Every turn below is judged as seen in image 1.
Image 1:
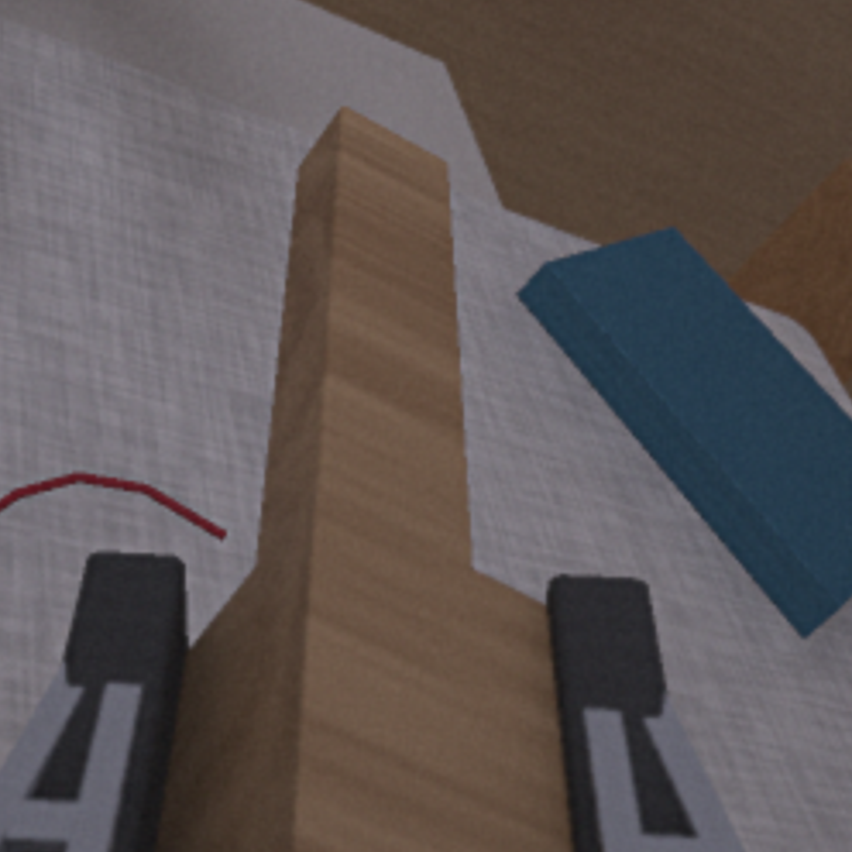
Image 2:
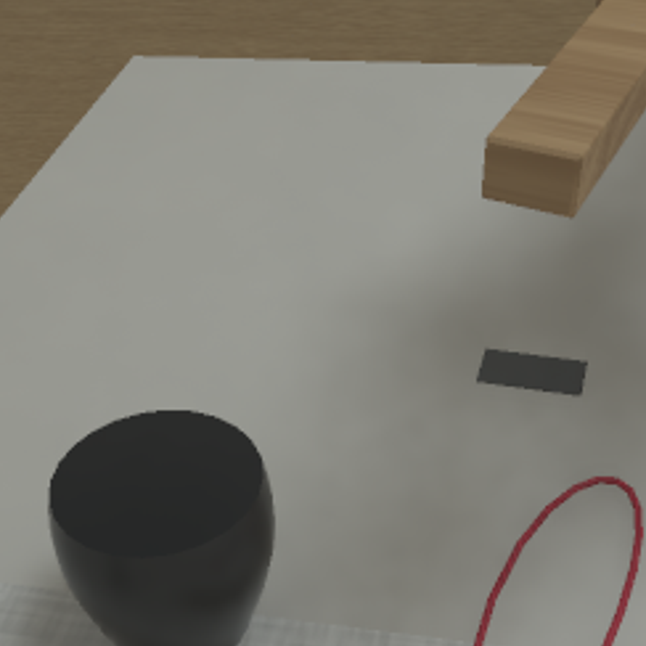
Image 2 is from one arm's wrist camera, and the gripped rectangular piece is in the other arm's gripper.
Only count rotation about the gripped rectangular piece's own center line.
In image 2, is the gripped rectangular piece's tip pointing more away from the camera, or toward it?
Toward
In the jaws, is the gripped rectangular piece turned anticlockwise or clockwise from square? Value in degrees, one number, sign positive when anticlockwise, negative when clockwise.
-30.4
